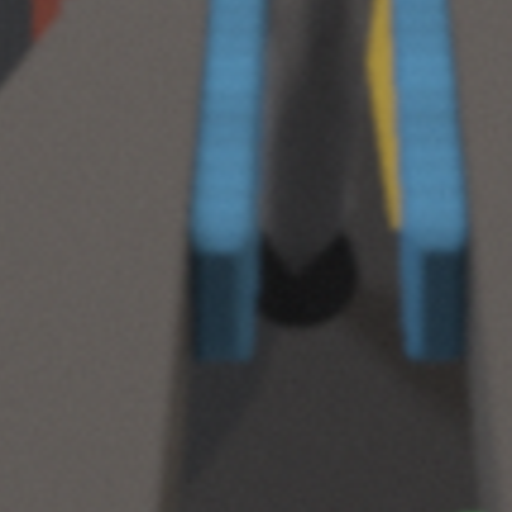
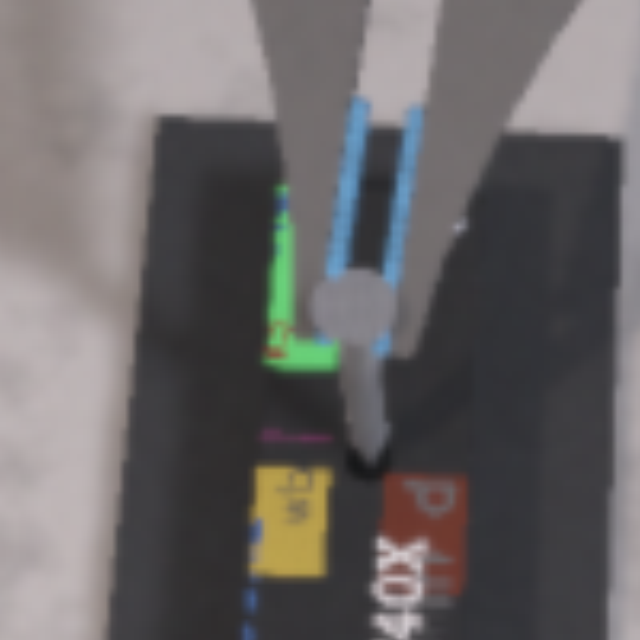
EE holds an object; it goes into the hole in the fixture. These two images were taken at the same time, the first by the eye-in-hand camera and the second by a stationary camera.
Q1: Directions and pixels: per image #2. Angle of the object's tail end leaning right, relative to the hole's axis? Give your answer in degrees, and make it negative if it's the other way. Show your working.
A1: Leading end at [370, 461]
30 mm back along its center line: [358, 349]
If it were straight, that would be at [370, 351]
The difference has a component of 11.2 px left
At about 7.43 px/mm, that's 11.2 / 7.43 = 1.5 mm
Its tail end leans asin(1.5 / 30) = 3° that way, so its leading end points right
Final answer: -3
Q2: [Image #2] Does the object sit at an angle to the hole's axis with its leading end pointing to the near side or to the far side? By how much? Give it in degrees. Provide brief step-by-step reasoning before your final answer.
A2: If it were straight, the object would be seen about 29° from end-on
It's seen about 30° from end-on
Its tail end leans 30 - 29 = 1° to the far side, so its leading end points to the near side
Final answer: 1 deg to the near side
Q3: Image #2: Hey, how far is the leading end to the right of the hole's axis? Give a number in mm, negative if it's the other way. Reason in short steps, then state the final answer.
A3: Leading end at [370, 461], hole at [369, 460]
Gap along the axis ≈ 0.2 mm
Pushed straight in, it lands at [370, 462]
Its miss has a component of 1.5 px right
Scale that way ≈ 7.15 px/mm
Offset = 1.5 / 7.15 = 0.2 mm
Final answer: 0.2
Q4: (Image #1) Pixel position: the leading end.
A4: [295, 266]
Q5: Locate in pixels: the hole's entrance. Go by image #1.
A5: [300, 270]
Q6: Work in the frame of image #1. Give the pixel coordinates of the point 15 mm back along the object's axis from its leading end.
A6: [307, 138]
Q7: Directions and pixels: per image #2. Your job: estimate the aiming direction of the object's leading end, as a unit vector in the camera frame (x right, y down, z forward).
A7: [0.06, 0.56, 0.83]
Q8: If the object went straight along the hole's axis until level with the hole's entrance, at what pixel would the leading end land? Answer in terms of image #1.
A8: [295, 268]
